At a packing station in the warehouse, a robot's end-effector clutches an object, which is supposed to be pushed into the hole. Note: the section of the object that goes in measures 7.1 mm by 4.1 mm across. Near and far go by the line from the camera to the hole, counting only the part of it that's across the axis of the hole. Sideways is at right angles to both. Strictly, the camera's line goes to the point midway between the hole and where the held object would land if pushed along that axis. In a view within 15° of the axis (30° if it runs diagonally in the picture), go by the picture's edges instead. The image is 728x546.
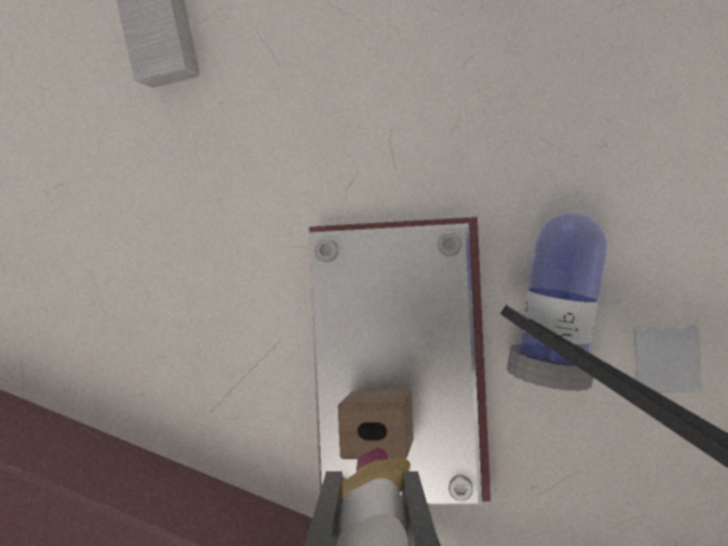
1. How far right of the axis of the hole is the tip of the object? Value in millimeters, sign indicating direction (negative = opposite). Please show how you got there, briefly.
Tip at [372, 459], hole at [372, 431]
Gap along the axis ≈ 22.3 mm
Pushed straight in, it lands at [385, 434]
Its miss has a component of 13.1 px right
Scale that way ≈ 3.96 px/mm
Offset = 13.1 / 3.96 = 3.3 mm
So: 3.3
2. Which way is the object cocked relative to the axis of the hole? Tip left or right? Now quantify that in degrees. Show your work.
Tip at [372, 459]
30 mm back along its center line: [372, 511]
If it were straight, that would be at [345, 510]
The difference has a component of 24.1 px right
At about 5.86 px/mm, that's 24.1 / 5.86 = 4.1 mm
Its back end leans asin(4.1 / 30) = 8° that way, so its tip points left
So: left, 8 deg
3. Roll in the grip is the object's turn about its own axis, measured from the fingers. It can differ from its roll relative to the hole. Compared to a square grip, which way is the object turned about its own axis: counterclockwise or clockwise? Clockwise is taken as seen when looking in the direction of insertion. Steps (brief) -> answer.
Across its tip, its midline runs from [357, 466] to [386, 452]
Square in the fingers, that would run from [356, 459] to [388, 459]
So it's rolled about 26° counterclockwise
So: counterclockwise
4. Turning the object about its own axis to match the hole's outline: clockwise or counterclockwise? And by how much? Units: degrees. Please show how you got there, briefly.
Across its tip, its midline runs from [357, 466] to [386, 452]
Matched to the hole, that would run from [356, 460] to [388, 458]
So it's rolled about 23° counterclockwise
So: clockwise, 23 deg
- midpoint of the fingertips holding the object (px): [372, 489]
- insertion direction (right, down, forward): [0.15, 0.01, 0.99]
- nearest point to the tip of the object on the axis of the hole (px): [356, 456]
